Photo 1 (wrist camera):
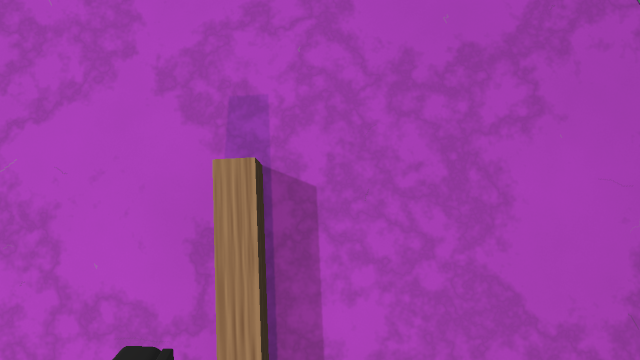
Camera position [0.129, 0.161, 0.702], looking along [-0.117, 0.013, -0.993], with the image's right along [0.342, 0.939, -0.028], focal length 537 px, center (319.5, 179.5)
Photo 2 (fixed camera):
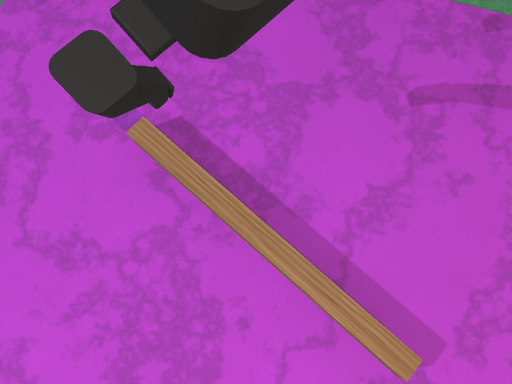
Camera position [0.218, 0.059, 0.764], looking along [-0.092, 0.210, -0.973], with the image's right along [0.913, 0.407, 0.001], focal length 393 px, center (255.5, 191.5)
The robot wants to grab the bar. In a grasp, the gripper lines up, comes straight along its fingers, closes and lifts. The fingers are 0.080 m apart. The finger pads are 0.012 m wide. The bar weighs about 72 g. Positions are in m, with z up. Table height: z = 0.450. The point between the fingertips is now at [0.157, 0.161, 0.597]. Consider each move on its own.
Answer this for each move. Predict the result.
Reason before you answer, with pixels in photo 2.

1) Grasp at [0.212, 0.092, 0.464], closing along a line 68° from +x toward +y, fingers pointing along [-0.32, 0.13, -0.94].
Open fingertips: [227, 277] and [302, 205]
Their height above the table: 0.014 m
Way in: clear.
The fingers overlap it by 0.013 m from their tips.
Width at the pads: 0.019 m
Once gripped, the pads press on it about 5° from head-on.
Weight: about 72 g
Center of mass: [264, 240]
The pads can hold that.
Answer: It's held firmly, and lifts cleanly.

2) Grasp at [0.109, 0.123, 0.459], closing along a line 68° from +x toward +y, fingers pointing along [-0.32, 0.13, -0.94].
Open fingertips: [127, 188] and [202, 123]
Their height above the table: 0.009 m
Way in: clear.
The fingers overlap it by 0.018 m from their tips.
Width at the pads: 0.019 m
Once gripped, the pads press on it about 5° from head-on.
Weight: about 72 g
Center of mass: [264, 240]
The pads can hold that.
Answer: It's held firmly, and lifts cleanly.

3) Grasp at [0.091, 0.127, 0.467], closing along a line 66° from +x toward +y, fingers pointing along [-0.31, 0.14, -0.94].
Open fingertips: [106, 170] and [184, 107]
Their height above the table: 0.017 m
Way in: clear.
The fingers overlap it by 0.010 m from their tips.
Width at the pads: 0.019 m
Once gripped, the pads press on it about 5° from head-on.
Weight: about 72 g
Center of mass: [264, 240]
The pads can hold that.
Answer: It's held firmly, and lifts cleanly.

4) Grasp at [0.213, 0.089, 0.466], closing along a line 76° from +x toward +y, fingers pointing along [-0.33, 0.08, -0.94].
Open fingertips: [233, 288] and [297, 203]
Their height above the table: 0.016 m
Way in: clear.
The fingers overlap it by 0.010 m from their tips.
Width at the pads: 0.018 m
Once gripped, the pads press on it head-on.
Weight: about 72 g
Center of mass: [264, 240]
The pads can hold that.
Answer: It's held firmly, and lifts cleanly.

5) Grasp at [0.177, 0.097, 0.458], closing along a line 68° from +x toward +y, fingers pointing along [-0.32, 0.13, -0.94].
Open fingertips: [189, 252] and [263, 183]
Their height above the table: 0.008 m
Way in: clear.
The fingers overlap it by 0.019 m from their tips.
Width at the pads: 0.020 m
Once gripped, the pads press on it about 5° from head-on.
Weight: about 72 g
Center of mass: [264, 240]
The pads can hold that.
Answer: It's held firmly, and lifts cleanly.
